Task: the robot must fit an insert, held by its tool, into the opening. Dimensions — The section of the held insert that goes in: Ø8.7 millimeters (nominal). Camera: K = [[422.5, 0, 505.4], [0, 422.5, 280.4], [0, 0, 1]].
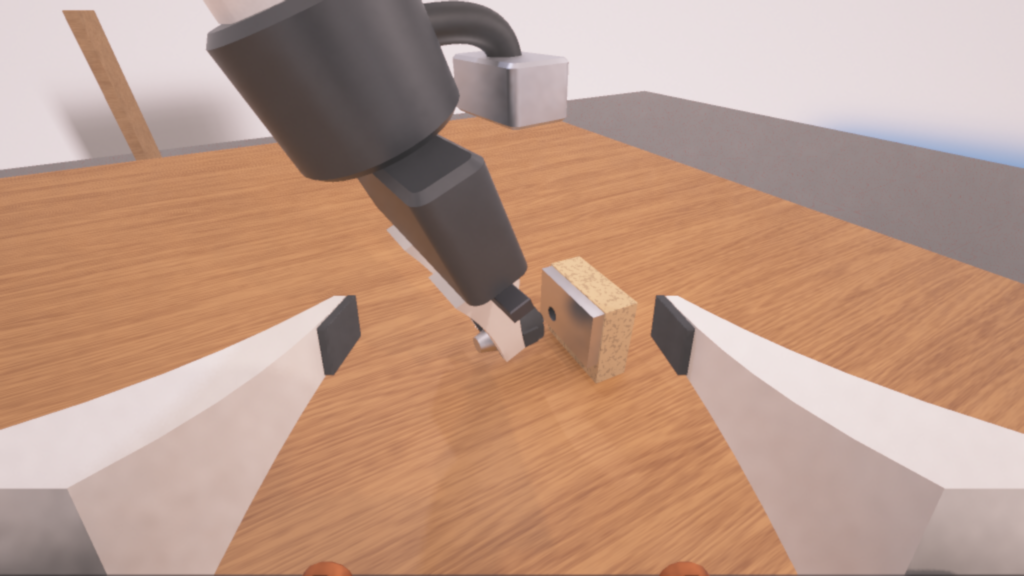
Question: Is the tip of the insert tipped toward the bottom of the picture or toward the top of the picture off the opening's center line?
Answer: Up
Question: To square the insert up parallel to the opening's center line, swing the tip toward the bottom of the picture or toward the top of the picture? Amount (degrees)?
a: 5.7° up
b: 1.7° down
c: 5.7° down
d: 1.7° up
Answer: c
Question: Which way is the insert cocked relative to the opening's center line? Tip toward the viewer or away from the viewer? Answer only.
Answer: Away
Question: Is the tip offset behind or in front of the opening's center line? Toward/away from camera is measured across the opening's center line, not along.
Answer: In front
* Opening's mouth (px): [552, 313]
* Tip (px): [539, 317]
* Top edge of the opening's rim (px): [549, 307]
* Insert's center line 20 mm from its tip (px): [512, 329]
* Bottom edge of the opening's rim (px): [554, 320]
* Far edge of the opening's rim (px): [549, 314]
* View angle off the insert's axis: 62.7°
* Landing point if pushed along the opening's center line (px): [555, 312]
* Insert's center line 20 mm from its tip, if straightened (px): [510, 326]
